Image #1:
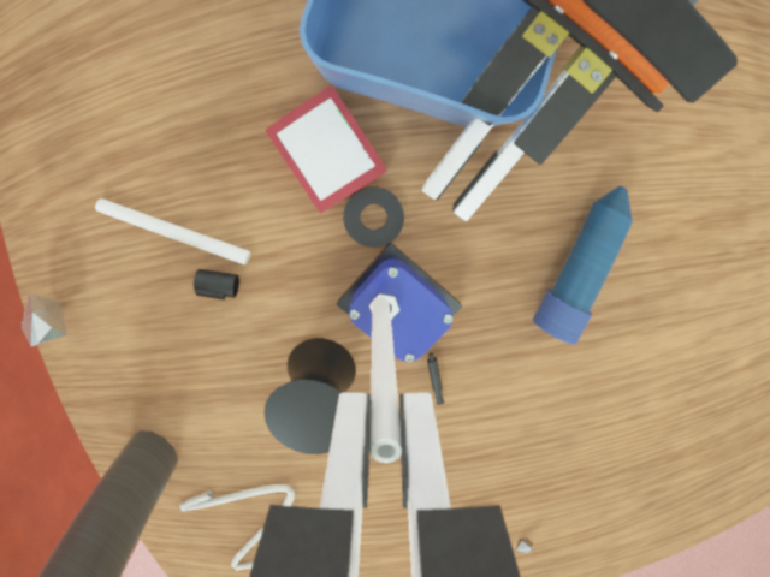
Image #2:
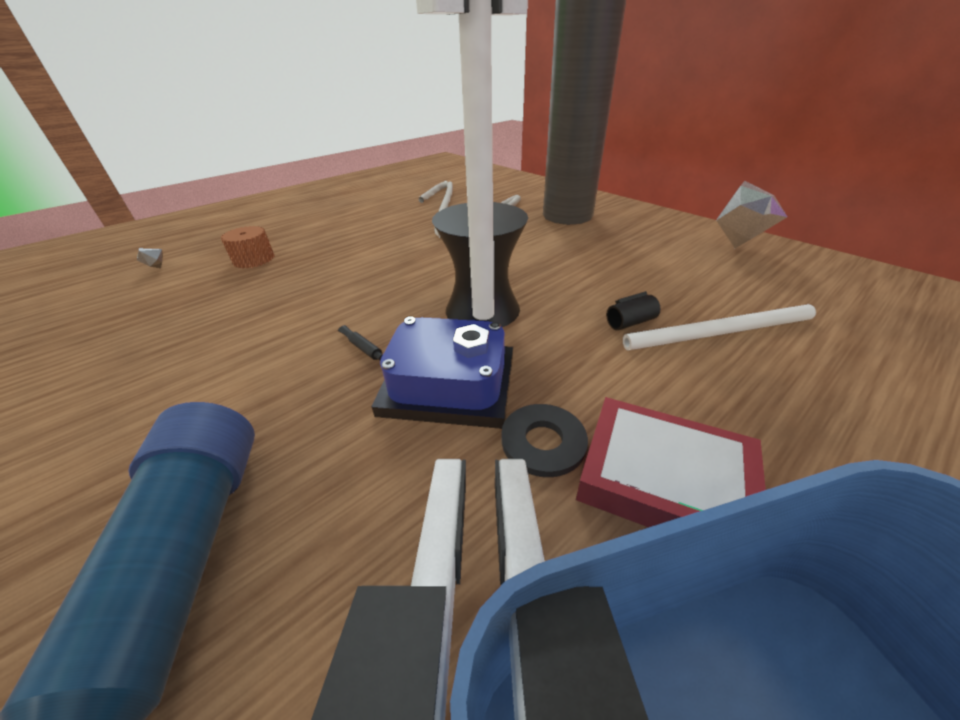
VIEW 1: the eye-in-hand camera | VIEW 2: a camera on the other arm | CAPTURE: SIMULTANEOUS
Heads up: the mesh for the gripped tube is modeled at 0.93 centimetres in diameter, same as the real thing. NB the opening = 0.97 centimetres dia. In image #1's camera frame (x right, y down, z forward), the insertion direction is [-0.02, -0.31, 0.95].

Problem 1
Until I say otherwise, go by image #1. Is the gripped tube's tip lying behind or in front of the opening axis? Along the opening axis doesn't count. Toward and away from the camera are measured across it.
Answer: in front

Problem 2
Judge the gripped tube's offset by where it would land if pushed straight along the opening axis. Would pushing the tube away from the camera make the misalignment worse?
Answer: No

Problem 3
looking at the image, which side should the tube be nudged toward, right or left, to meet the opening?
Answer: right

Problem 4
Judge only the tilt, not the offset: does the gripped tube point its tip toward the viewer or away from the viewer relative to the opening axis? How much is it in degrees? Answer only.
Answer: 0°

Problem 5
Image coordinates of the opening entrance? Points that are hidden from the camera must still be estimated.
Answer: (384, 308)

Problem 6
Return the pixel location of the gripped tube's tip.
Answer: (380, 304)

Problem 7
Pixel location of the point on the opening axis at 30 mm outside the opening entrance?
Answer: (385, 328)

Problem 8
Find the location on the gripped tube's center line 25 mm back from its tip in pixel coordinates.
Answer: (381, 322)

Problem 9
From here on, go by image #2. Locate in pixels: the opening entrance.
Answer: (471, 335)

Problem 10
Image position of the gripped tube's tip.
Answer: (483, 313)

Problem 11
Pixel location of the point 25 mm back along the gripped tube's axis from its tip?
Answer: (481, 261)

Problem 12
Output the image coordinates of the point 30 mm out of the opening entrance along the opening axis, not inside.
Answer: (468, 279)

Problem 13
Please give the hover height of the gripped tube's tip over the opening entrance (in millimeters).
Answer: 15.8

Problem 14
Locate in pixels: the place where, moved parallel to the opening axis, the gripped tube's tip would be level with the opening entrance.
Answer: (484, 342)

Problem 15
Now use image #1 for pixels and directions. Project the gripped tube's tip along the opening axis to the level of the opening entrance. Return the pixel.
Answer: (380, 295)
